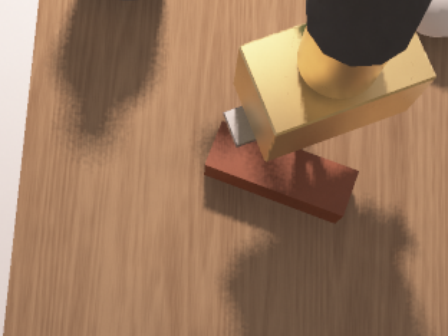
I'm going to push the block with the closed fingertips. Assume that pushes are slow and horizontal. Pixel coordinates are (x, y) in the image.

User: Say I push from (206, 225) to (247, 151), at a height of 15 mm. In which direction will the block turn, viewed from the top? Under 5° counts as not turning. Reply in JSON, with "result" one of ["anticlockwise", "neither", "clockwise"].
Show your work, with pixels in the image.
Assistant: In the image, it goes mostly up.
The center of mass is at (279, 172).
The push's line passes left of the center of mass.
Pushing up, left of the center of mass, turns it clockwise.
Answer: {"result": "clockwise"}
